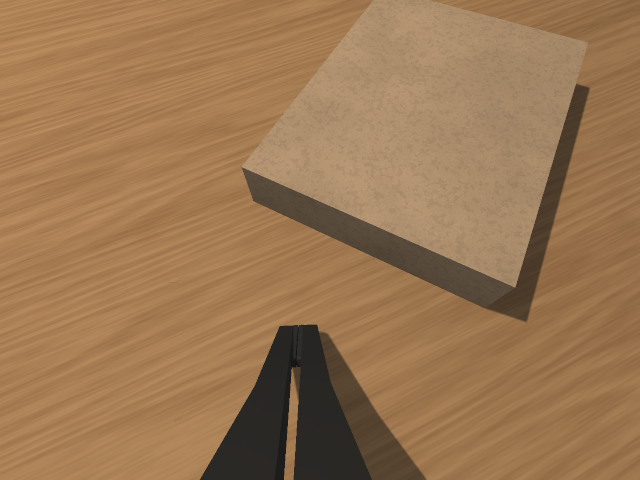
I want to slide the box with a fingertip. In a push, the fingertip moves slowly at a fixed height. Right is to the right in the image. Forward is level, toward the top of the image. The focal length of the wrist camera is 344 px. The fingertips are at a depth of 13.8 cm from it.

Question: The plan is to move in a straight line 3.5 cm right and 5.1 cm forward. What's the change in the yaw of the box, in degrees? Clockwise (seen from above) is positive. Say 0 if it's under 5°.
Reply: 0

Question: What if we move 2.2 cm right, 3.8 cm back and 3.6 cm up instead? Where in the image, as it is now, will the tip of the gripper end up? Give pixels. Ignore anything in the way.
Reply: (368, 445)
